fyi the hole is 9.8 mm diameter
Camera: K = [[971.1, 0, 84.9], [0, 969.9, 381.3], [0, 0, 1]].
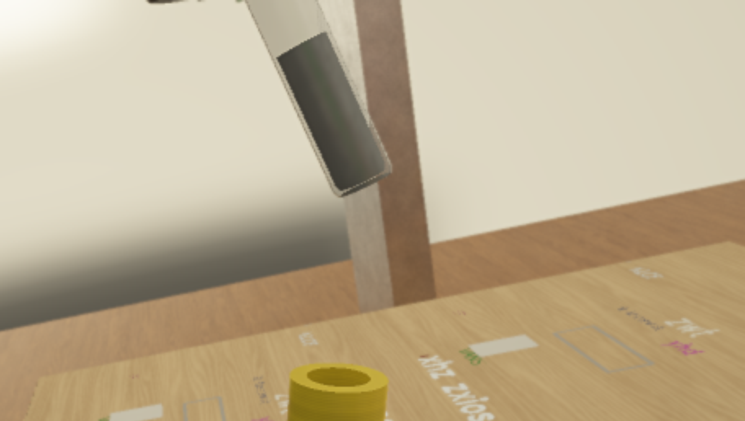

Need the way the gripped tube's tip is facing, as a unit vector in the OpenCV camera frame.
[0.45, 0.88, 0.15]

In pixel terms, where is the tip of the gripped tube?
(364, 185)

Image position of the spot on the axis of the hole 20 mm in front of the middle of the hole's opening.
(347, 250)

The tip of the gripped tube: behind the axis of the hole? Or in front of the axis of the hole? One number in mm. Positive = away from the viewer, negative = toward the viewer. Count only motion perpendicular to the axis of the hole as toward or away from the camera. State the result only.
-2.6

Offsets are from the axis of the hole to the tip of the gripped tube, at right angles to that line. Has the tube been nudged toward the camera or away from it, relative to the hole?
Toward it

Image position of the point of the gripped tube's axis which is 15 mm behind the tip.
(321, 89)

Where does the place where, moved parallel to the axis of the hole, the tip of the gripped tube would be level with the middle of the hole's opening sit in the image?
(349, 382)

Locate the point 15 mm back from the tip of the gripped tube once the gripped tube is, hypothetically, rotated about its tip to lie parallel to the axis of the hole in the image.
(372, 75)

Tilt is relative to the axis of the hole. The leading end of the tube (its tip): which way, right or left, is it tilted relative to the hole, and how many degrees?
Right, 27.4°

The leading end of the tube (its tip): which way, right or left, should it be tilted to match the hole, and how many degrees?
Left, 27.4°

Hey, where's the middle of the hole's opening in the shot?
(338, 376)
